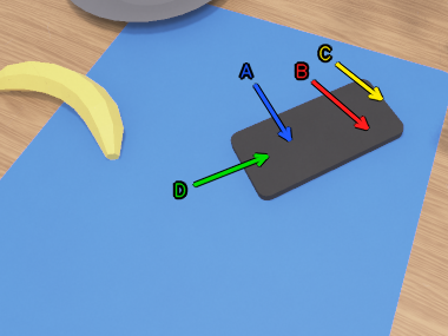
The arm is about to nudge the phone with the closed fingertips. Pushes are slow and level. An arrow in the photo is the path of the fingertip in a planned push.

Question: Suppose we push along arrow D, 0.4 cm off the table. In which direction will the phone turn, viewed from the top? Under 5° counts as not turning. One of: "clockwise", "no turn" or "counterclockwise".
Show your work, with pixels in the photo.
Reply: The push goes from [195, 184] to [266, 156].
In the photo, it goes mostly right.
The center of mass is at [318, 135].
The push's line passes through the center of mass.
Pushing right, through the center of mass, slides it with almost no turn.
Answer: no turn
